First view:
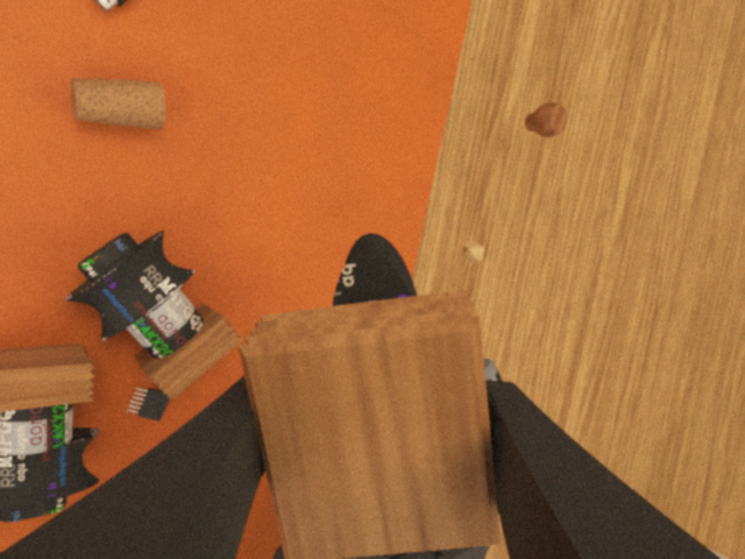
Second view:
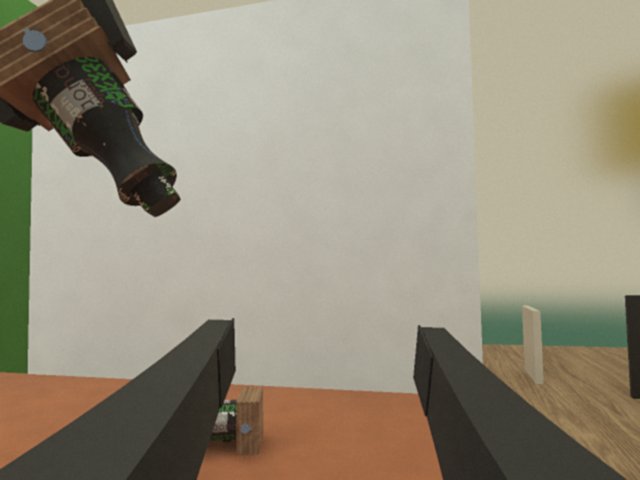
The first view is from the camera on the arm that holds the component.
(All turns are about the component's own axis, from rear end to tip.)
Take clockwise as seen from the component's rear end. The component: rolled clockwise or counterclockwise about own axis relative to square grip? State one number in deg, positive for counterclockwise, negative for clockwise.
10
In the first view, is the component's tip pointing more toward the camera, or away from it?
away
